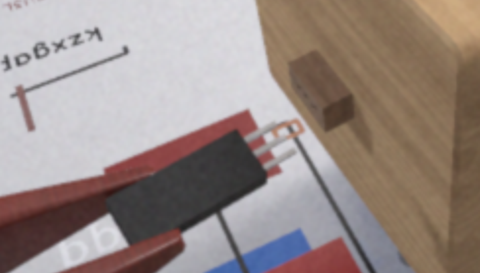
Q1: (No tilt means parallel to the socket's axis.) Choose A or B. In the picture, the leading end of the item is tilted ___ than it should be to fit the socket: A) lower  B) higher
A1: B

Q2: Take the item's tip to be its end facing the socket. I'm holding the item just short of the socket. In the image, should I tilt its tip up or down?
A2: Down

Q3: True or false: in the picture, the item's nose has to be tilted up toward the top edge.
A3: False

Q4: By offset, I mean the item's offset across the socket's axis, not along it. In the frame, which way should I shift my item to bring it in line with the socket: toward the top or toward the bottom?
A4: top

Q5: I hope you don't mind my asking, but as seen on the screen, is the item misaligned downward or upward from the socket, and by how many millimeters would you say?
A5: Downward, 5.4 mm

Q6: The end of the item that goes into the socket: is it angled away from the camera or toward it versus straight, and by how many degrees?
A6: Away from the camera, 5.1°

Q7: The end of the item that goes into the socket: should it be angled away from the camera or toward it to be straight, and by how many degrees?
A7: Toward the camera, 5.1°

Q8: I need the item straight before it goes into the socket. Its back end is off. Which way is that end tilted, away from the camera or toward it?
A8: Toward the camera.

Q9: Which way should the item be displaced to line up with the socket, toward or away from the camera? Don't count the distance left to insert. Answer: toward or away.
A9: away
